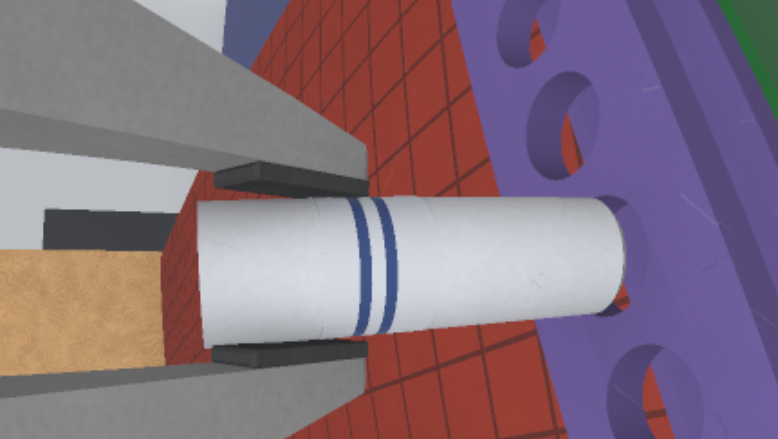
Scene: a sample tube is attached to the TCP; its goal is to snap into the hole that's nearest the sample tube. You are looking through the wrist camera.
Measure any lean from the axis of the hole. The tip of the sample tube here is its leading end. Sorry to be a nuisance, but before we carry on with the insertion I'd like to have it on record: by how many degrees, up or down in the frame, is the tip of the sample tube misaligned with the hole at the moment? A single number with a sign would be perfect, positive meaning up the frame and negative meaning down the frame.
+4.2°
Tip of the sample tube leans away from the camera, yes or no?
No
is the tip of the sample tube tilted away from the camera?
no
